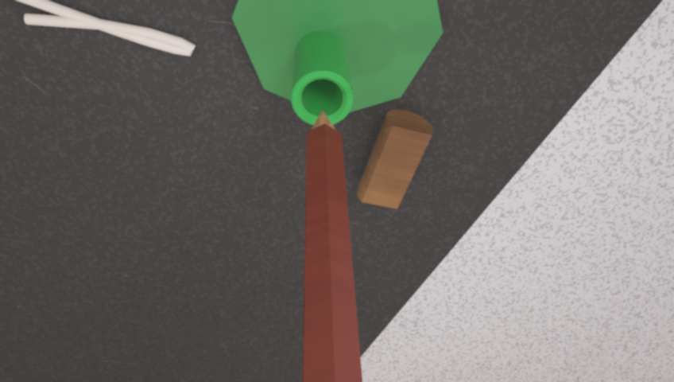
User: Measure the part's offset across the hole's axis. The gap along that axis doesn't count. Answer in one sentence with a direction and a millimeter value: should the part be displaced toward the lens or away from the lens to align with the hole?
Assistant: It should be displaced 1.2 mm away from the lens.
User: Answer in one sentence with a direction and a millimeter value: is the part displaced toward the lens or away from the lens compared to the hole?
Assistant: It is displaced 1.2 mm toward the lens.
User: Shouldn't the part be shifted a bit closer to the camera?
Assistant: No
